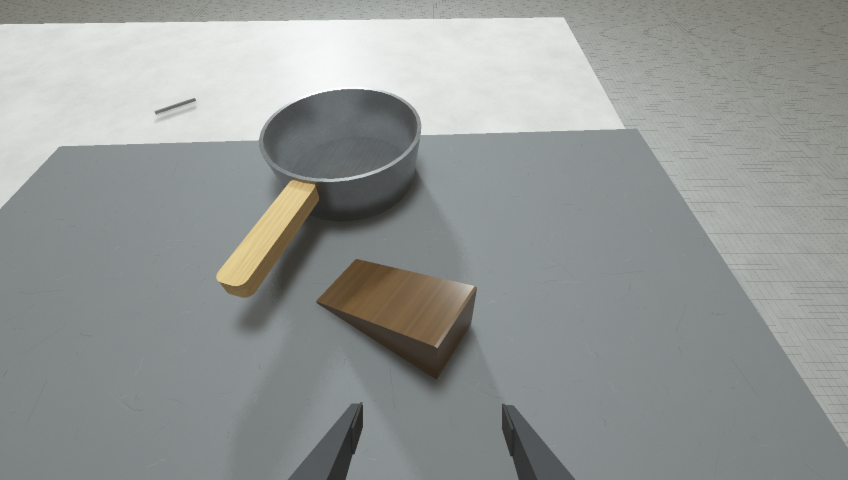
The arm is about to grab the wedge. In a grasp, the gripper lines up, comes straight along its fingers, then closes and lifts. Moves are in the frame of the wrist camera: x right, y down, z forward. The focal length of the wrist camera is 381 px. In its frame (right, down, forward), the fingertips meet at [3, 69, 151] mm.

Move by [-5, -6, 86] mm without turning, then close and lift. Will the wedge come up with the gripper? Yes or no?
No
